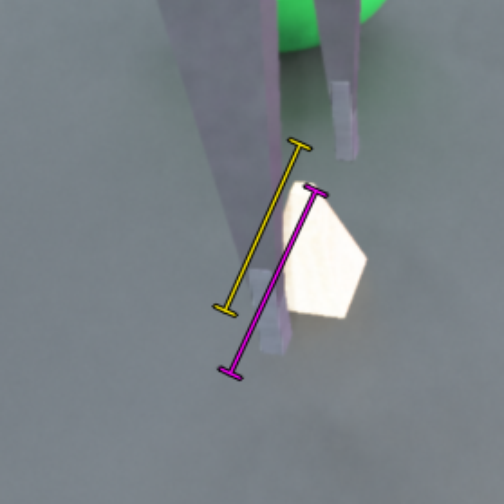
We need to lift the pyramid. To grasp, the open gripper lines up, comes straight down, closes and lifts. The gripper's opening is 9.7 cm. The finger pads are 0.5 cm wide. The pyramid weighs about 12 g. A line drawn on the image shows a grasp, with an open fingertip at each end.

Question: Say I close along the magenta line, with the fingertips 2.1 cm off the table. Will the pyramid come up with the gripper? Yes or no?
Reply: Yes
